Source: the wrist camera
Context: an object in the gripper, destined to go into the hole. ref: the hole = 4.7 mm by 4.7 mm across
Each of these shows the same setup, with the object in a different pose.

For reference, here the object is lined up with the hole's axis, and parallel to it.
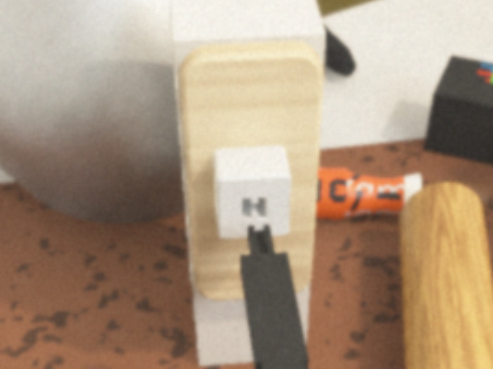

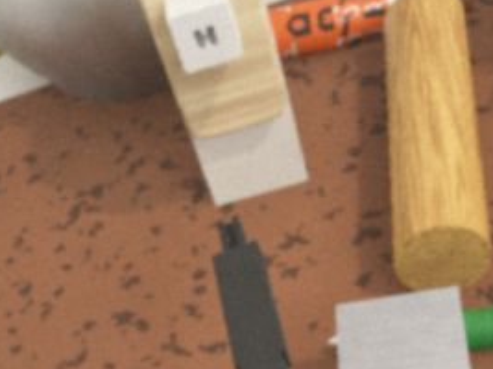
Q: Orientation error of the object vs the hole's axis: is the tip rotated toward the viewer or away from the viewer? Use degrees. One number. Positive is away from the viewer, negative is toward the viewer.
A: 2
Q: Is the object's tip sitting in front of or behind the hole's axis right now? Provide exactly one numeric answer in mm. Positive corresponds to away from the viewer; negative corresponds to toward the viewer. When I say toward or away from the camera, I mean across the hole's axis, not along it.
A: 0.5
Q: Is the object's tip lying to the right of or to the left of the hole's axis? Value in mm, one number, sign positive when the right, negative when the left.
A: -1.2

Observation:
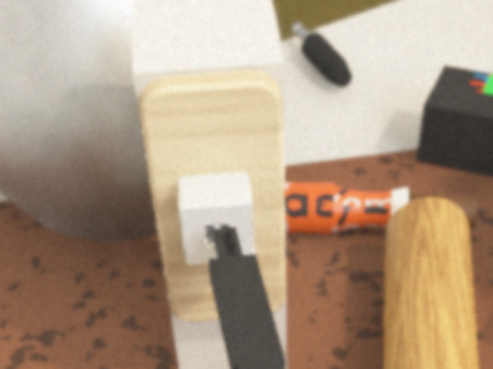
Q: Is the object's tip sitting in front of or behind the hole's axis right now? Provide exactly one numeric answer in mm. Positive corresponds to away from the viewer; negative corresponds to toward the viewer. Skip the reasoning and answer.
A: -4.1
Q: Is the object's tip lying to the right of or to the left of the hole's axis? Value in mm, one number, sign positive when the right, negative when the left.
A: 1.3

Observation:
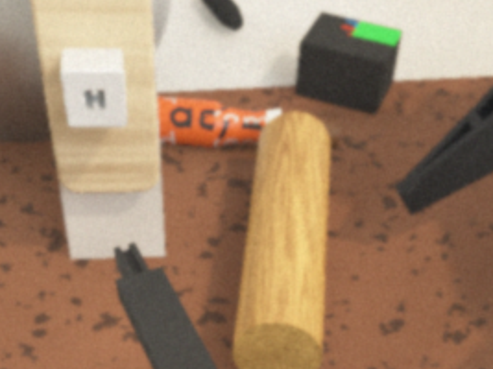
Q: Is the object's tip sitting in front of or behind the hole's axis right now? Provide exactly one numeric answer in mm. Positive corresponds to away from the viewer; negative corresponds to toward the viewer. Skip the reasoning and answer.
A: -6.8
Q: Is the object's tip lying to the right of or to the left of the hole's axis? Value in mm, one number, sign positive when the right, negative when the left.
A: 5.7

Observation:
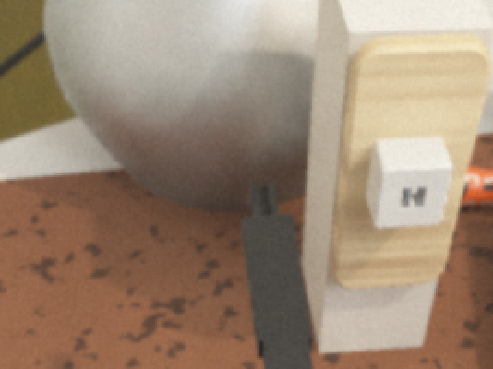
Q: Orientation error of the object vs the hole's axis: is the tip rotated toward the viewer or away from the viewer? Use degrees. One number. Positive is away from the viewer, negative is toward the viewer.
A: -6
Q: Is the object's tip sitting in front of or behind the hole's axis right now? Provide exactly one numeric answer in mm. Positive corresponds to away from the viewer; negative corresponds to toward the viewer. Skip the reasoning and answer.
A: -18.5
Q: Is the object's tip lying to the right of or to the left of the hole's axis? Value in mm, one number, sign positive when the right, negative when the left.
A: -26.8

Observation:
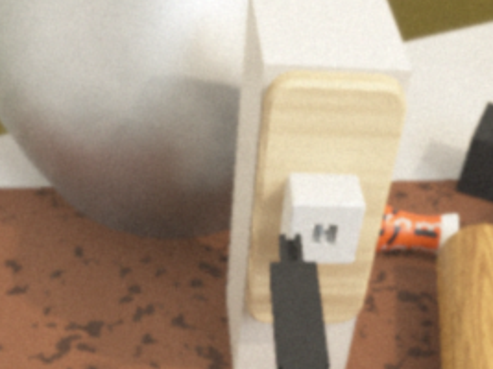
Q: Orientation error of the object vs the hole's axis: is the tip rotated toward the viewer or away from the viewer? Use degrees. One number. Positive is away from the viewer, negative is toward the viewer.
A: 1
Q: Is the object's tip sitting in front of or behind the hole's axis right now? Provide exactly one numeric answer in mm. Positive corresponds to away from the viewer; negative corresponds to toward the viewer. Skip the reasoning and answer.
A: -1.9
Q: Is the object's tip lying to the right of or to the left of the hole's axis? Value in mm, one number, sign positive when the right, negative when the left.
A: -6.8

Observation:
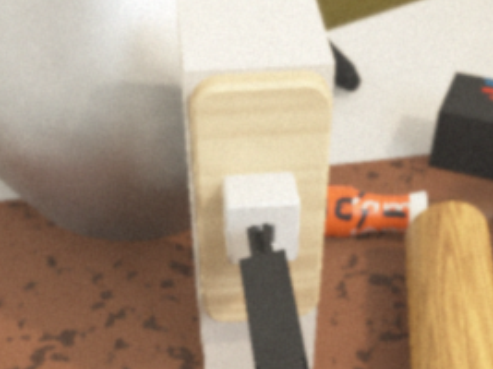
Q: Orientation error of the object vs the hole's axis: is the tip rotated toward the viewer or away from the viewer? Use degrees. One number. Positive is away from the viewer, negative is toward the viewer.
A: 0
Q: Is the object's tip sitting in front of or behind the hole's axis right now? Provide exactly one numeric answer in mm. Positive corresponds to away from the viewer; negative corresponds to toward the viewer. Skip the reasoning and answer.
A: -3.8
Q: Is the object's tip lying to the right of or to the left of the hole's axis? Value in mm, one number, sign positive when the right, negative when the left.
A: -0.8

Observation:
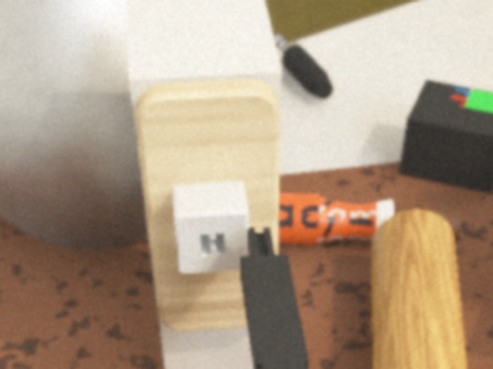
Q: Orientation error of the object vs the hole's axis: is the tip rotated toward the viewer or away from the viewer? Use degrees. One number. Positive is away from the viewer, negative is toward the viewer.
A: 0
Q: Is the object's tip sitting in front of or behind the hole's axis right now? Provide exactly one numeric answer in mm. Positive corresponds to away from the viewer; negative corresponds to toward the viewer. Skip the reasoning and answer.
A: -2.6
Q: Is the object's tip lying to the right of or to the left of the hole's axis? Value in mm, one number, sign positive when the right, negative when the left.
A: 8.8
